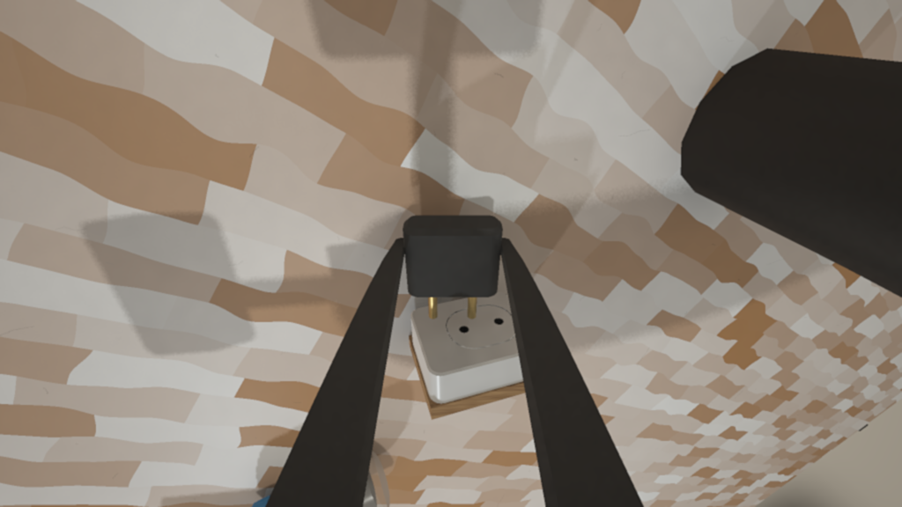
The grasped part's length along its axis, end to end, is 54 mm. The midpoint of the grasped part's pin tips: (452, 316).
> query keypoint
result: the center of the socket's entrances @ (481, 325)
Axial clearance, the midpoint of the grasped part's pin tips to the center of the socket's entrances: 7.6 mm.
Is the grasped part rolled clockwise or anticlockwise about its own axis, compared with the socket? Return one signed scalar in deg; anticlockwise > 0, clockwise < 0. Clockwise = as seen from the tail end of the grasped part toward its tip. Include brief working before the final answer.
Across its tip, its midline runs from (429, 316) to (475, 316)
Matched to the socket, that would run from (429, 321) to (474, 311)
So it's rolled about 18° clockwise
So: -18
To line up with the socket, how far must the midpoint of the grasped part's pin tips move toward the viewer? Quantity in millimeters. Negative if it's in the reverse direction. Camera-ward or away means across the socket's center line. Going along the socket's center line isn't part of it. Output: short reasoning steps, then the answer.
Tip at (452, 316), socket at (481, 325)
Gap along the axis ≈ 7.6 mm
Pushed straight in, it lands at (452, 327)
Its miss has a component of 3.5 px toward the viewer
Scale that way ≈ 1.4 px/mm
Offset = 3.5 / 1.4 = 2.5 mm
So: -2.5
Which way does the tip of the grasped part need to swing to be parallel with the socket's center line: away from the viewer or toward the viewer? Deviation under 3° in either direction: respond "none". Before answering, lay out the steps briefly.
If it were straight, the grasped part would be seen about 47° from end-on
It's seen about 46° from end-on
Its tail end leans 47 - 46 = 1° toward the viewer, so its tip points away from the viewer
So: none
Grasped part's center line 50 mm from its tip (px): (452, 229)
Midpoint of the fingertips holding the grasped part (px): (452, 241)
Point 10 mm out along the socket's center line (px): (482, 310)
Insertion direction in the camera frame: [0.00, 0.84, 0.55]
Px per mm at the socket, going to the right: 2.0
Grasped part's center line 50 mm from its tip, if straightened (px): (452, 228)
